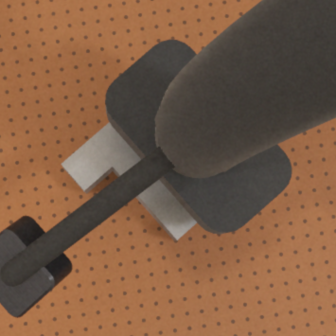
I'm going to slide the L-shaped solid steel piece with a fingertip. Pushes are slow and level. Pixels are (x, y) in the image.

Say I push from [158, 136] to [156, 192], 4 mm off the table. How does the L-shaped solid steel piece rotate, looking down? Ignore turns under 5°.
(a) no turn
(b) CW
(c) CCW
b

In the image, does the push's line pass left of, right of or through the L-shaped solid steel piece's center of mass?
Right of it

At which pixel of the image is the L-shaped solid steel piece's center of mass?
[132, 177]
